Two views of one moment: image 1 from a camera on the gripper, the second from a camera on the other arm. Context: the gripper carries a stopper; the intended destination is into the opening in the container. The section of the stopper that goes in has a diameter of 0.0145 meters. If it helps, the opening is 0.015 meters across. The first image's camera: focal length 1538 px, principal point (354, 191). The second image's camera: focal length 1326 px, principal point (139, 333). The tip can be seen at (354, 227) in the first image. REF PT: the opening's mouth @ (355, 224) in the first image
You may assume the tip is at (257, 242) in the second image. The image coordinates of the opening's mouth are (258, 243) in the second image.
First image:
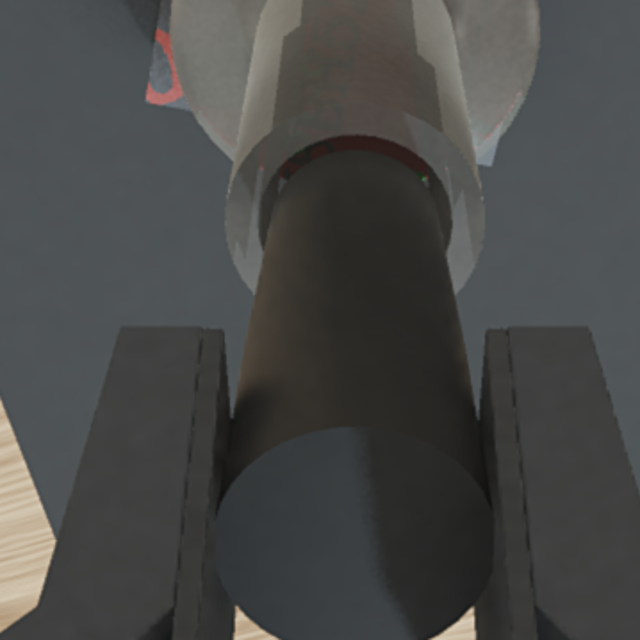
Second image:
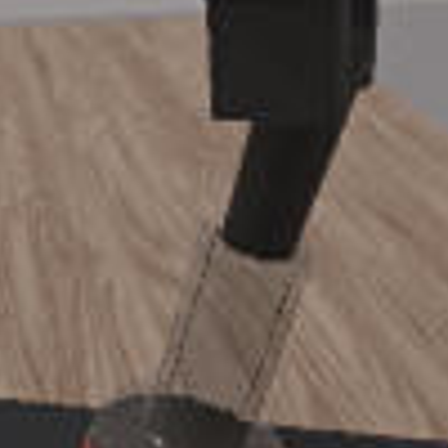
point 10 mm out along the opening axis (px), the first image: (355, 287)
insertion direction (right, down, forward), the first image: [0.00, -0.42, 0.91]
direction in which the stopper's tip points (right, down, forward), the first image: [0.00, -0.42, 0.91]
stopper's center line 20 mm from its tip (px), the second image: (293, 136)
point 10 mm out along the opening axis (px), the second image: (275, 191)
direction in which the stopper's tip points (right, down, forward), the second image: [-0.24, 0.82, 0.52]
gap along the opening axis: 0 mm
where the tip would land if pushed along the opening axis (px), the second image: (257, 243)
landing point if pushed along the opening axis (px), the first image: (354, 226)
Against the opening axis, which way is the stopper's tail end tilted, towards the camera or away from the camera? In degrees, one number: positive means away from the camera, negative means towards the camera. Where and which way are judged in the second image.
0
